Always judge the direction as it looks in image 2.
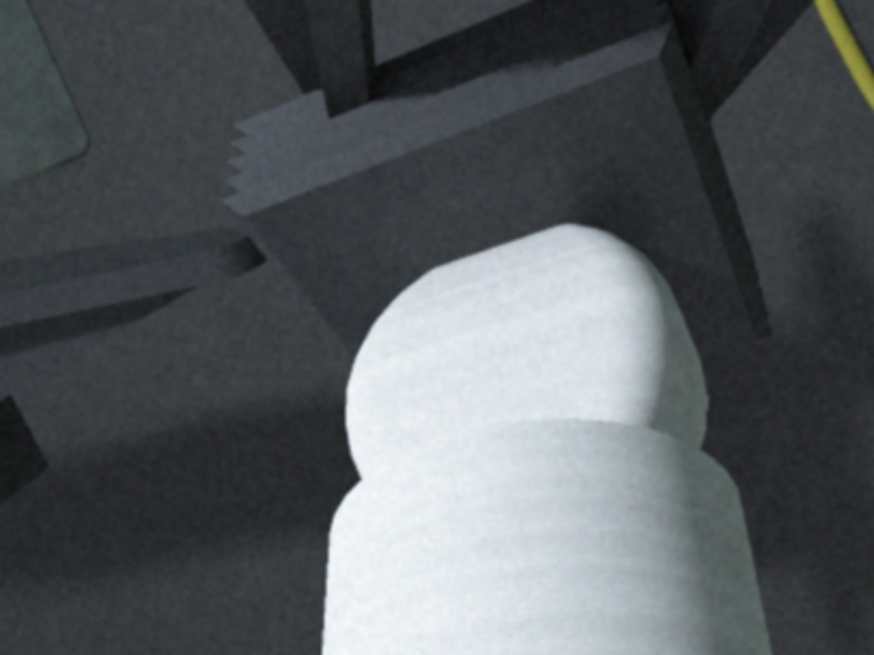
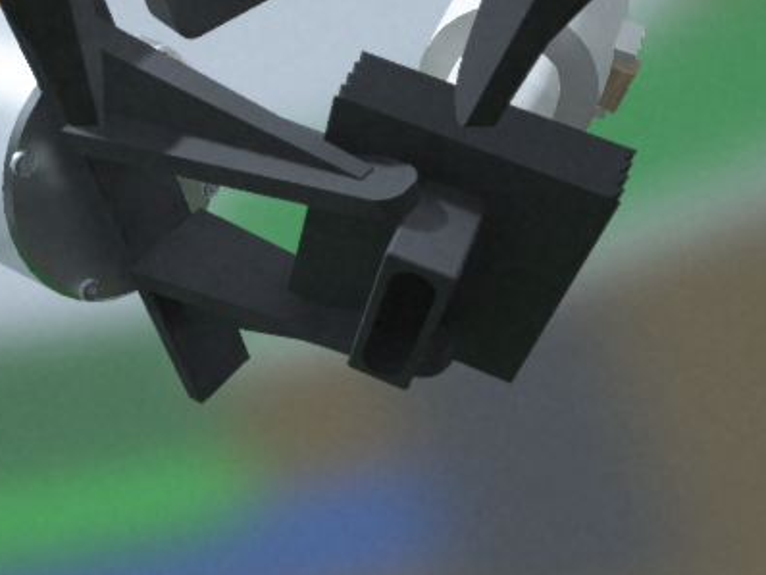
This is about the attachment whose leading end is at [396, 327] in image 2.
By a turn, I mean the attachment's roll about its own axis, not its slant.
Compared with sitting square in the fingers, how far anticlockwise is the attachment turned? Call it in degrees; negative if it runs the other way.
-25.1
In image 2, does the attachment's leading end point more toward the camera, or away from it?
toward
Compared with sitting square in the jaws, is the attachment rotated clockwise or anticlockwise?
clockwise
